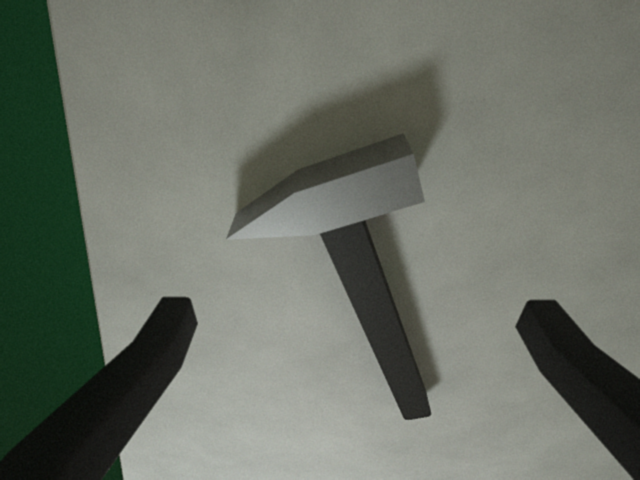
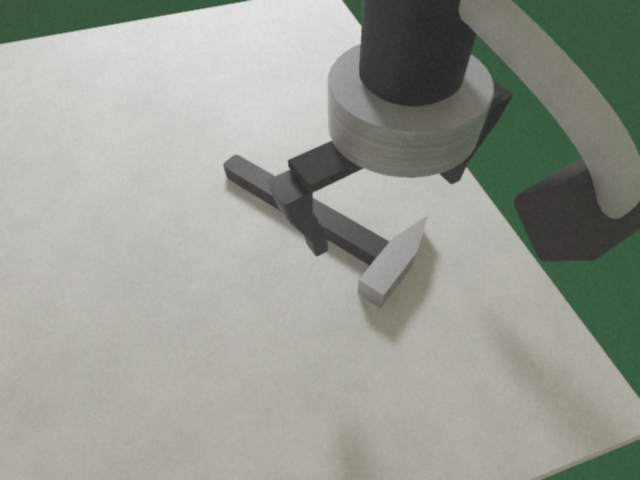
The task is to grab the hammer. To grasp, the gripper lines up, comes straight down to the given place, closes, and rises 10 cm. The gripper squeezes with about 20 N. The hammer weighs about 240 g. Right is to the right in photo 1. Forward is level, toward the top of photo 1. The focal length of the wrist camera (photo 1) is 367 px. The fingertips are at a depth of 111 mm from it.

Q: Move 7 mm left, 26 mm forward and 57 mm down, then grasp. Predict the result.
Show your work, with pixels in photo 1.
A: Open fingertips: (204, 154) and (459, 155)
Their height above the table: 9 mm
Way in: clear.
The fingers overlap it by 12 mm from their tips.
They meet a corner or a slope.
That's too steep for friction to hold.
Answer: It slips out as the fingers close.

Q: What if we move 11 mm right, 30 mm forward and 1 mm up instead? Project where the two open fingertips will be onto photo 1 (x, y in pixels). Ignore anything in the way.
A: (214, 233) and (604, 236)

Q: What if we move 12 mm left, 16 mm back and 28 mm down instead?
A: (192, 285) and (444, 287)

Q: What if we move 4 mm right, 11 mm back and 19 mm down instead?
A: (227, 294) and (498, 296)
